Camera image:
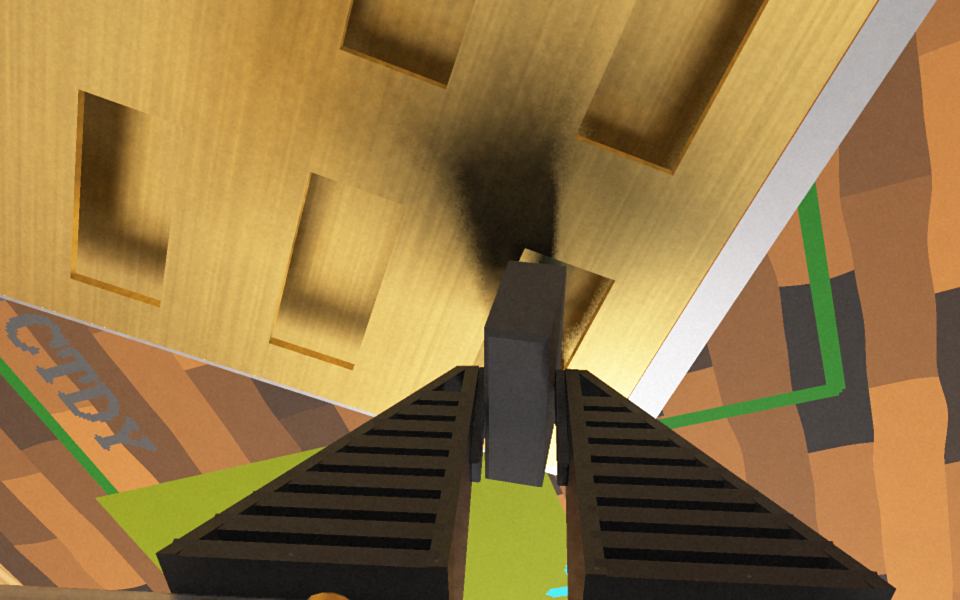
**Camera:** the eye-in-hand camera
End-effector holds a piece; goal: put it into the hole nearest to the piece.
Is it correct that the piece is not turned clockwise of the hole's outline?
Yes
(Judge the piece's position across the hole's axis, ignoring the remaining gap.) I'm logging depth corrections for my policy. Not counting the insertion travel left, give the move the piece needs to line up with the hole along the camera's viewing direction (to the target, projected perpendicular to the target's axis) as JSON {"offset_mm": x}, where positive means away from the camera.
{"offset_mm": 4.5}
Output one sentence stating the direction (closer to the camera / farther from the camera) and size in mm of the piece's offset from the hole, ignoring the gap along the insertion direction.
The piece is 4.5 mm closer to the camera.
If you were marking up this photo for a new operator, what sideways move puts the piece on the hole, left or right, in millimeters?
Left, 0.9 mm
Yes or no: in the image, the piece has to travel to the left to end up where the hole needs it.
Yes
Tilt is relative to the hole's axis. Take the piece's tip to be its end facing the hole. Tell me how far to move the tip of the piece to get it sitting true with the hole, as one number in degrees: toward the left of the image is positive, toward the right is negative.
7°
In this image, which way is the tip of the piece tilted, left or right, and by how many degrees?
Right, 7 degrees
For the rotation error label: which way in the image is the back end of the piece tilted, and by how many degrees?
Left, 7°
